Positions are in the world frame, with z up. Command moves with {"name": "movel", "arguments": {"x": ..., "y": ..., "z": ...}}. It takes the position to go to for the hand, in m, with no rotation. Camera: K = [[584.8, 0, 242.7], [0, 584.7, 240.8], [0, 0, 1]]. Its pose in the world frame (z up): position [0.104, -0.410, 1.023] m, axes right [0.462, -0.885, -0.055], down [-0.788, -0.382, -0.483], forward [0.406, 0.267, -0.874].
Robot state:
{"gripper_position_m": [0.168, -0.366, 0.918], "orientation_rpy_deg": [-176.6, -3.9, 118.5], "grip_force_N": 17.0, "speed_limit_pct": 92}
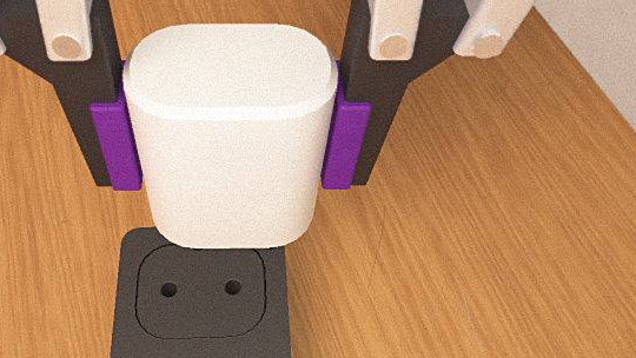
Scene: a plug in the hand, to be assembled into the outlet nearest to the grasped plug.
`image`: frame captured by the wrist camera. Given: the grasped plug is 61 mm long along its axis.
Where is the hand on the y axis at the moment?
-0.366 m
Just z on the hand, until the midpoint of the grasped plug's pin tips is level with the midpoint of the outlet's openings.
{"name": "movel", "arguments": {"x": 0.168, "y": -0.366, "z": 0.898}}
